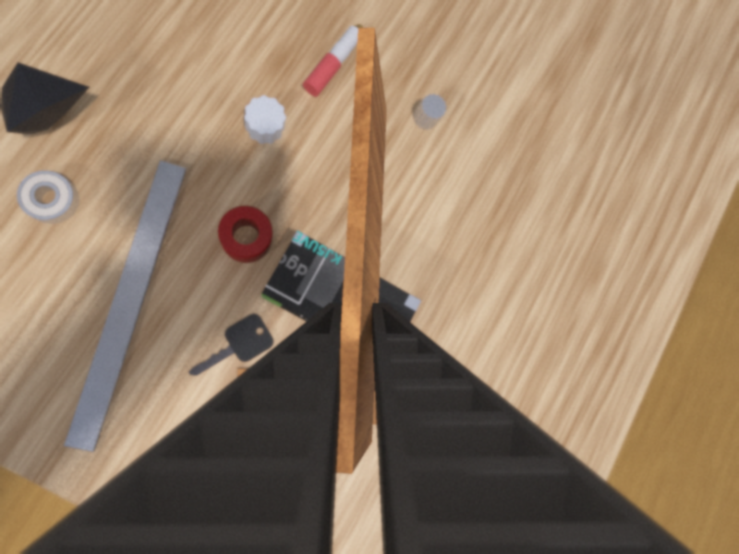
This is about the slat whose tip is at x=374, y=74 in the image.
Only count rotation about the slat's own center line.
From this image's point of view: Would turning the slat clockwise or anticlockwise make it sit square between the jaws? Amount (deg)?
Clockwise, 7°
